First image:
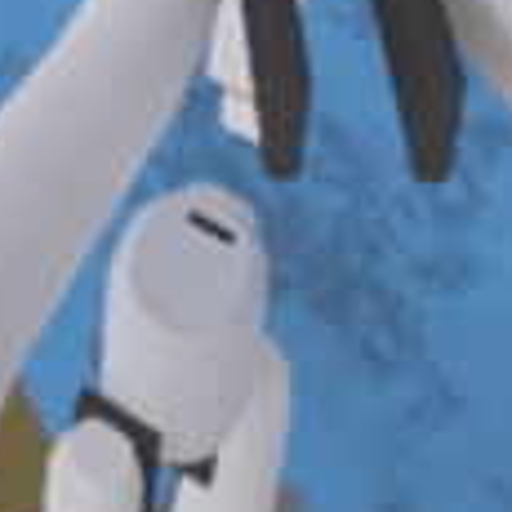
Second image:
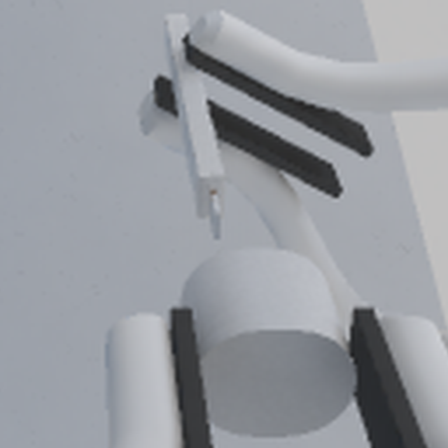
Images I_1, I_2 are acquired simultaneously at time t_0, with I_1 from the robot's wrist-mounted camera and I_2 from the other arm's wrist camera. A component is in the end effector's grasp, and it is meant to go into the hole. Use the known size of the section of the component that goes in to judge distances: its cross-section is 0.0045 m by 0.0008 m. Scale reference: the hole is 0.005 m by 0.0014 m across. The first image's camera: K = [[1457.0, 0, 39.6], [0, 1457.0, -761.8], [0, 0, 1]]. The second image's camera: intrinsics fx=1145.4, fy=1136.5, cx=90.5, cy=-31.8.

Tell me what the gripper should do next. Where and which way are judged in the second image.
Move the component 2 mm left and 4 mm closer to the camera. Then slide it straight in.

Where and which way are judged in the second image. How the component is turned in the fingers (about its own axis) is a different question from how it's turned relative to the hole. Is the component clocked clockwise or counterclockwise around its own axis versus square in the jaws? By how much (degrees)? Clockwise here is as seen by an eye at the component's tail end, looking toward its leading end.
31° clockwise

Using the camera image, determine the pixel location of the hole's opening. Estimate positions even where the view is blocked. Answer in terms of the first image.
(211, 227)

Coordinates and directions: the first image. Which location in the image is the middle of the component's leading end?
(244, 131)

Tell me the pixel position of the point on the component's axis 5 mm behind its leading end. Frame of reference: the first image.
(249, 93)

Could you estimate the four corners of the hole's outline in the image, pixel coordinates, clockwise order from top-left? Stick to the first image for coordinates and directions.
(191, 209), (236, 234), (231, 246), (185, 220)

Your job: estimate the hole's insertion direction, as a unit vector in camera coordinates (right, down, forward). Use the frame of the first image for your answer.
[-0.03, 0.93, 0.36]

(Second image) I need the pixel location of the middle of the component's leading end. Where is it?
(217, 226)

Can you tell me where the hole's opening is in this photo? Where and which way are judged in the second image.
(216, 293)

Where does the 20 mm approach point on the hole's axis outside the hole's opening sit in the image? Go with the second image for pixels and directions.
(198, 201)

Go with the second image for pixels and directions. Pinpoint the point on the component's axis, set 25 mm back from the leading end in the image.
(197, 133)

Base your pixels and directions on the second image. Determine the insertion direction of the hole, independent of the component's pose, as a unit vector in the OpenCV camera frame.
[0.02, 0.37, -0.93]

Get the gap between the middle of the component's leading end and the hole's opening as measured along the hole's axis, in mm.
19

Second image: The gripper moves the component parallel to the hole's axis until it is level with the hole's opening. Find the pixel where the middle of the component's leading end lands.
(236, 314)

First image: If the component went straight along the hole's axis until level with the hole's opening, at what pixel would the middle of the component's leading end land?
(229, 265)
